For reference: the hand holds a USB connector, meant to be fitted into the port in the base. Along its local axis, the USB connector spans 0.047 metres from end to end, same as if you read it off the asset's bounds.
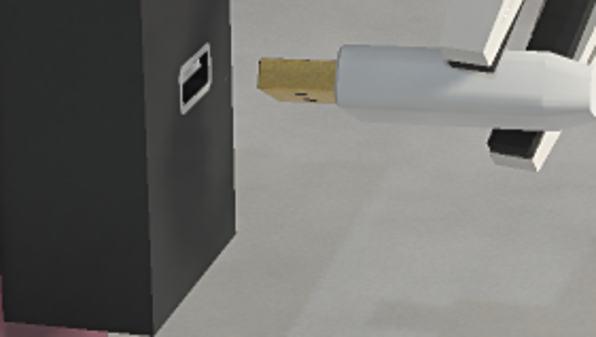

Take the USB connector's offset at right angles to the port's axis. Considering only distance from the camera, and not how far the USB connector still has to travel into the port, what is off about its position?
It is too close to the camera
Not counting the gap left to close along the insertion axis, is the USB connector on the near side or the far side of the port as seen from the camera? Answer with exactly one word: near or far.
near
